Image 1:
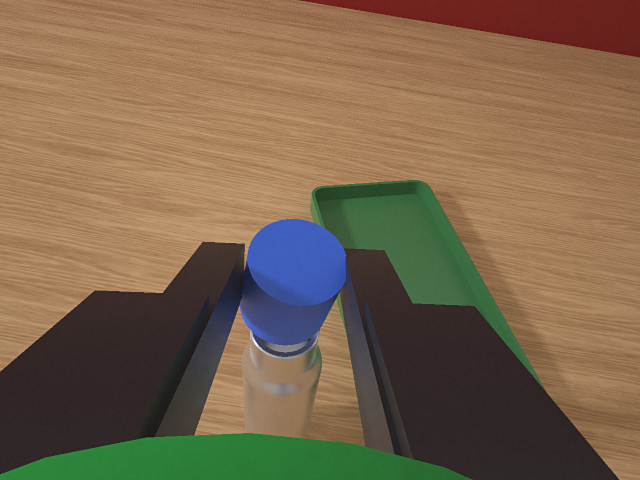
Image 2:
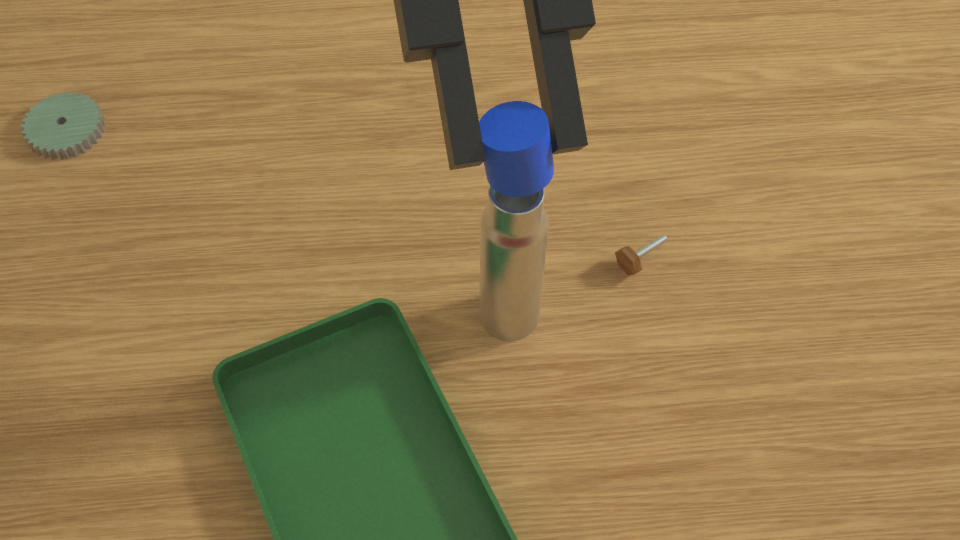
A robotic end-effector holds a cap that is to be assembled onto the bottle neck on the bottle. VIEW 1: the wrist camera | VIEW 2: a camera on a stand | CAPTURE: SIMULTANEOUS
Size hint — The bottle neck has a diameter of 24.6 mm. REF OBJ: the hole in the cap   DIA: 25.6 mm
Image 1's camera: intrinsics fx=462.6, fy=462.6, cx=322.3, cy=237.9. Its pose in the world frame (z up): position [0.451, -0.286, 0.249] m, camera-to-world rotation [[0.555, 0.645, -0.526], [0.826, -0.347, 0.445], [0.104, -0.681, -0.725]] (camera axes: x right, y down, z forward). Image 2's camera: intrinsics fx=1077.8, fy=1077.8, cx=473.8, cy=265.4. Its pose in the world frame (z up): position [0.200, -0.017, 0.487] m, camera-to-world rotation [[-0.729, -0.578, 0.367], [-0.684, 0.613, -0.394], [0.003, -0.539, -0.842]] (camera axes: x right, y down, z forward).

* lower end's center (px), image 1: (283, 304)
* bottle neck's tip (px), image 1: (285, 326)
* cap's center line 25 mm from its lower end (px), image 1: (297, 264)
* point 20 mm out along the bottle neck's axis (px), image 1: (288, 292)
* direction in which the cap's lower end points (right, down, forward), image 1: [-0.22, 0.57, 0.79]
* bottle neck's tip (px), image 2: (516, 191)
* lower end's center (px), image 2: (520, 172)
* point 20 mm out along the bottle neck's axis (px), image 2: (518, 162)
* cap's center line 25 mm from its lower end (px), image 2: (513, 130)
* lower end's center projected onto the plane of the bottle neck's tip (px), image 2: (519, 190)
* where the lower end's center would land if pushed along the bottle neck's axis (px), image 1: (282, 326)
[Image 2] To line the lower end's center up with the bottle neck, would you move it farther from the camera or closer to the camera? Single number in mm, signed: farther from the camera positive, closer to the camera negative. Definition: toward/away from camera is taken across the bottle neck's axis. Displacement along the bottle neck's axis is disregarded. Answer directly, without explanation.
-0.2
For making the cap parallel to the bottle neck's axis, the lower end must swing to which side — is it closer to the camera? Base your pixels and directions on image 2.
no
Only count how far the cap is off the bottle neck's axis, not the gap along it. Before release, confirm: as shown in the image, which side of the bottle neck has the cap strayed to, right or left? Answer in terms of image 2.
Right
